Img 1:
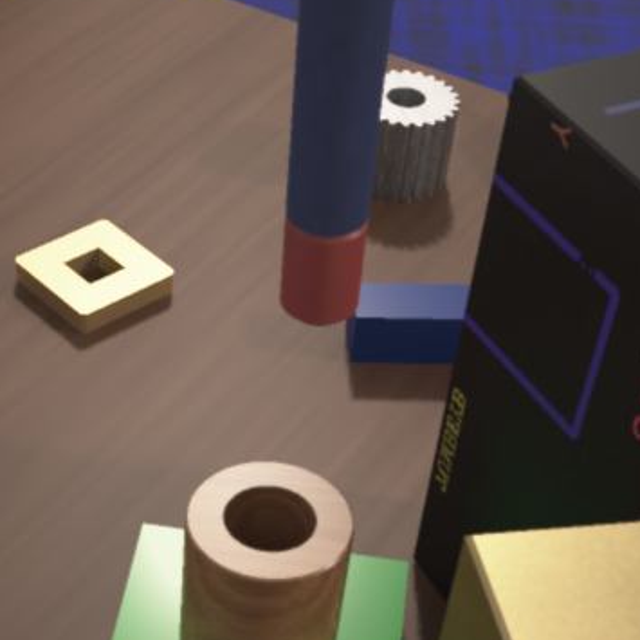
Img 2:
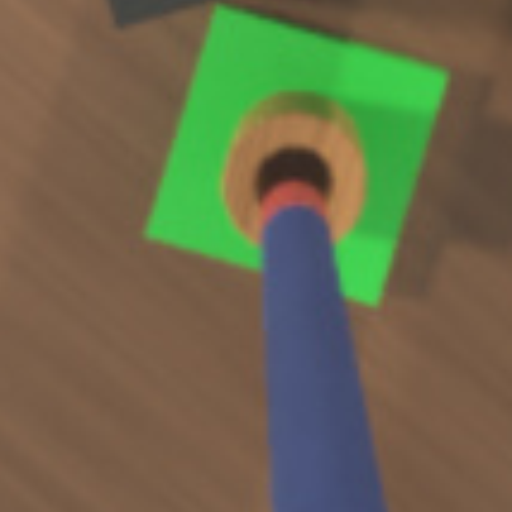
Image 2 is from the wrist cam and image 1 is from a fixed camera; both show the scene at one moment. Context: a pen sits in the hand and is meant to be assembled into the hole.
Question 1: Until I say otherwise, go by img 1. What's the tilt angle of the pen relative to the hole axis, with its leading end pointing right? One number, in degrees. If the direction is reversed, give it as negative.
1

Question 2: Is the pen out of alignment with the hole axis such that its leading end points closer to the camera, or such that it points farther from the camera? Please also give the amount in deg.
farther, 3 degrees

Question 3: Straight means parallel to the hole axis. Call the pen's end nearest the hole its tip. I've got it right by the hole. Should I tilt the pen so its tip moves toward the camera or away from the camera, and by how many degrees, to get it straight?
Tip toward the camera, 3°
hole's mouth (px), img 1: x=269, y=518
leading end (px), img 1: x=318, y=305
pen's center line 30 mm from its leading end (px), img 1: x=337, y=101
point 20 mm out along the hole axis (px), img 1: x=280, y=417
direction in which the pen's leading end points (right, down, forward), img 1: [0.00, 0.63, 0.77]
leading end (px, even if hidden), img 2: x=293, y=213
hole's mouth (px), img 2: x=294, y=185
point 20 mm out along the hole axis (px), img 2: x=292, y=209
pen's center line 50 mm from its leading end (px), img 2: x=305, y=314
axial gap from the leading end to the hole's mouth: 39.4 mm
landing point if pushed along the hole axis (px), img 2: x=296, y=165
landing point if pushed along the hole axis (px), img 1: x=292, y=518
